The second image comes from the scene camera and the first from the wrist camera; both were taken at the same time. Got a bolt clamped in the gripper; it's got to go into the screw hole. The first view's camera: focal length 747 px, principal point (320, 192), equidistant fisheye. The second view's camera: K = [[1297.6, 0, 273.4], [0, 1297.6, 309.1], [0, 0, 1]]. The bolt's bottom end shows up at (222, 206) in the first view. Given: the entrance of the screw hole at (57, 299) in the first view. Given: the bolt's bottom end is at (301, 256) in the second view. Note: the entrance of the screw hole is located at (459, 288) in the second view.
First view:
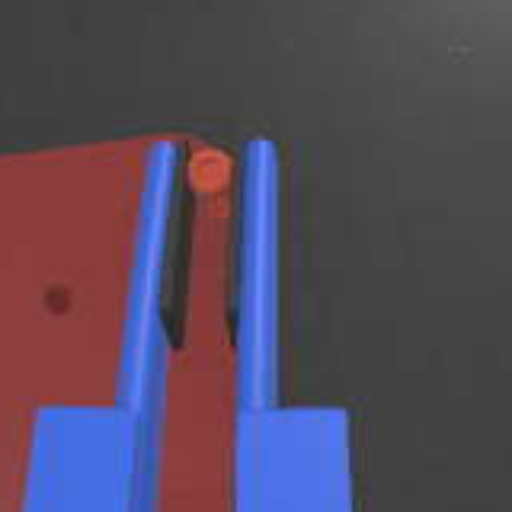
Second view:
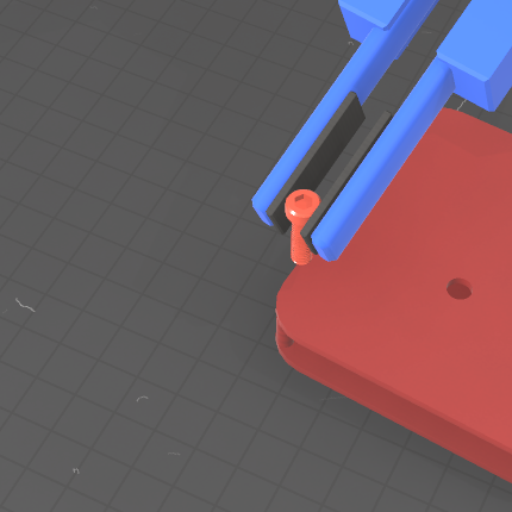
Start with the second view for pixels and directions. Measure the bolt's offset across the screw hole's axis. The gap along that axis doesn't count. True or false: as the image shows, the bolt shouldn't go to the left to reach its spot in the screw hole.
True
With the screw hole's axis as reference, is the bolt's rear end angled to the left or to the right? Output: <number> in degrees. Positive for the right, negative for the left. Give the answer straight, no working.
0
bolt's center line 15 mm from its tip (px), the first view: (214, 185)
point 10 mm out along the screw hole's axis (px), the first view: (42, 292)
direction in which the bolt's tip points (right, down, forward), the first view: [-0.01, 0.30, 0.95]
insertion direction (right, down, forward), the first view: [-0.01, 0.30, 0.95]
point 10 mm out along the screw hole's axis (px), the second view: (464, 267)
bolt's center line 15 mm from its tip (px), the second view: (302, 222)
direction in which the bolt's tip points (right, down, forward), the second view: [0.00, 0.56, 0.83]
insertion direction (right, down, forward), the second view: [0.00, 0.56, 0.83]
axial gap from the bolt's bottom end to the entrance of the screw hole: 4.3 mm
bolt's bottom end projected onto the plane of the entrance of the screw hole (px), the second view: (301, 265)
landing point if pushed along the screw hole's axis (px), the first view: (224, 211)
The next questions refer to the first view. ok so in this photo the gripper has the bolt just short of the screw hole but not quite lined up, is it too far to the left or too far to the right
too far to the right
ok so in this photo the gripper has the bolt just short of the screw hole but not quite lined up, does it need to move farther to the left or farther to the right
farther to the left
